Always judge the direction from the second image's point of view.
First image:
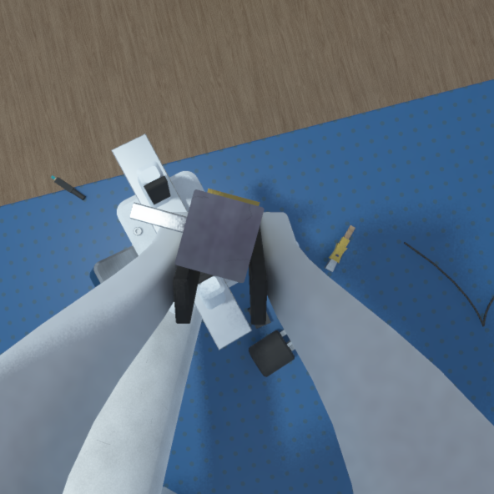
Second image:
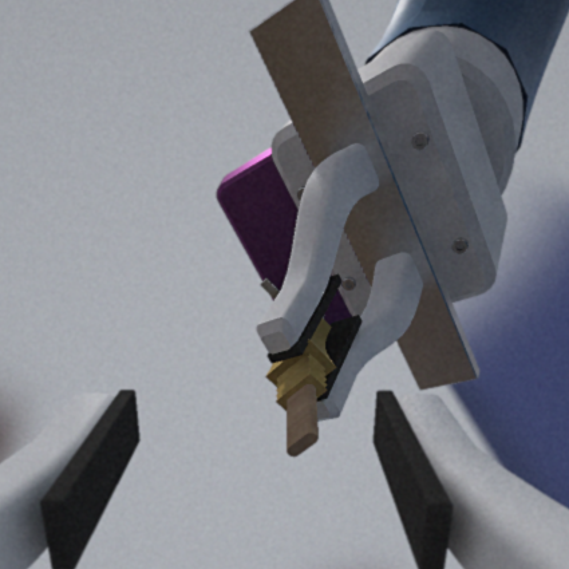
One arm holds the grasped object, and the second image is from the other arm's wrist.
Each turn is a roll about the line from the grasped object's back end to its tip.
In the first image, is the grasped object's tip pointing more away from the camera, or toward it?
Away
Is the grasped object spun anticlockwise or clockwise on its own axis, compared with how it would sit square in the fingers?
Anticlockwise
